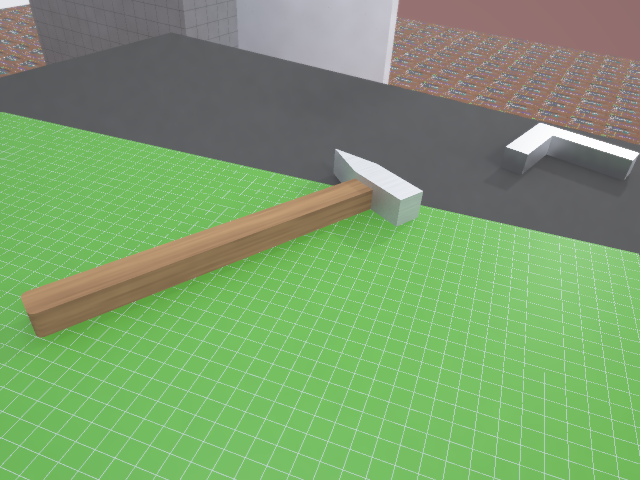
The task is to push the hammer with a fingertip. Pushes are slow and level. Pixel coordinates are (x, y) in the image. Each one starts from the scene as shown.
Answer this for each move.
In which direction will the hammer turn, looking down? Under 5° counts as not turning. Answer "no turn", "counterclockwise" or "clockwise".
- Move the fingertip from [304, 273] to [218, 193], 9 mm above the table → clockwise
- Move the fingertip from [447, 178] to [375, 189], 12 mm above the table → no turn
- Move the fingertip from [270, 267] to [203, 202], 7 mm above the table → clockwise
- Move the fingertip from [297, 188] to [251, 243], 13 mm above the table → counterclockwise
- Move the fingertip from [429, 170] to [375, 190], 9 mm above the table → no turn
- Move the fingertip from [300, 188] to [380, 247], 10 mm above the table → counterclockwise
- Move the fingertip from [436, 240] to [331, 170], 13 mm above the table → counterclockwise
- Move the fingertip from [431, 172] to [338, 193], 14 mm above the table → no turn
